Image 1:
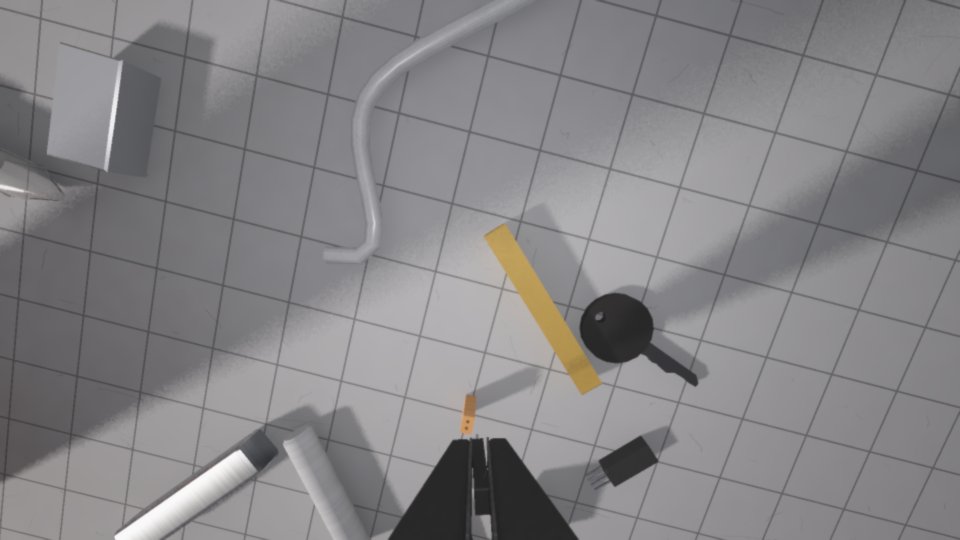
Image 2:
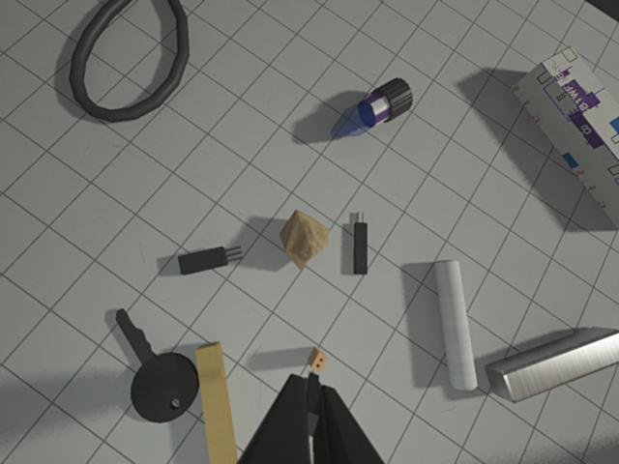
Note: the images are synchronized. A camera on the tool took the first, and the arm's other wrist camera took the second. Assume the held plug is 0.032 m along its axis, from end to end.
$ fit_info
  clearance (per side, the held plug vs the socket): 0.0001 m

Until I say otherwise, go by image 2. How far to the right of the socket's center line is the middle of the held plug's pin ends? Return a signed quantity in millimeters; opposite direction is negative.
-4.6

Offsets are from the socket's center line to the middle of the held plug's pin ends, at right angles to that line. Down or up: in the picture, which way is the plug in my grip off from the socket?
down

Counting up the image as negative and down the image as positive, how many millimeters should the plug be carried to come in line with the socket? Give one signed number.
-1.3 mm

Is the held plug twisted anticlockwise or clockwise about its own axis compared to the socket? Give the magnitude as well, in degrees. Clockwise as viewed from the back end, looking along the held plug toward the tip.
12.3° anticlockwise

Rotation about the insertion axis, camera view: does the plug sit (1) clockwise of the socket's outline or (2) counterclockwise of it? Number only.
2

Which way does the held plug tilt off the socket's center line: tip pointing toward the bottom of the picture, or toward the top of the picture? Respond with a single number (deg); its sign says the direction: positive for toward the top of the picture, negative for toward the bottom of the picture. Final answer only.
+7.6

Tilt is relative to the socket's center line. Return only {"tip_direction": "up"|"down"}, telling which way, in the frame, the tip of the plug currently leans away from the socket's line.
{"tip_direction": "up"}

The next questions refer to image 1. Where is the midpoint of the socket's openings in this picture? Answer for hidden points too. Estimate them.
(467, 425)

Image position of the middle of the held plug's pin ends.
(477, 439)

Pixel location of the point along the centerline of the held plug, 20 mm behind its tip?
(479, 473)

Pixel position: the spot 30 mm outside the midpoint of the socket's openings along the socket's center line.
(460, 488)

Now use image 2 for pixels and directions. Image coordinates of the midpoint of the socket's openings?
(319, 362)

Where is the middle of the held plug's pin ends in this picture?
(311, 374)

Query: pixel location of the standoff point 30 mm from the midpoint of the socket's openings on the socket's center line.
(332, 384)

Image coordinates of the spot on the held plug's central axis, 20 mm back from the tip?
(311, 401)

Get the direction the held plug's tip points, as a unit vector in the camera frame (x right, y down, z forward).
[0.02, 0.07, 1.00]

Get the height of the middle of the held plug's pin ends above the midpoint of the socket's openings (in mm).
12.3

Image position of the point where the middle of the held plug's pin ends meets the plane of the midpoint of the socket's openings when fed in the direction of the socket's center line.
(308, 366)

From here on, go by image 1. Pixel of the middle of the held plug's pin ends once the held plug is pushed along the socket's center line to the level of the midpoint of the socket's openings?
(478, 418)

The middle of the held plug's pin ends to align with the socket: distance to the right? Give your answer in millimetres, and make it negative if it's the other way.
-3.7
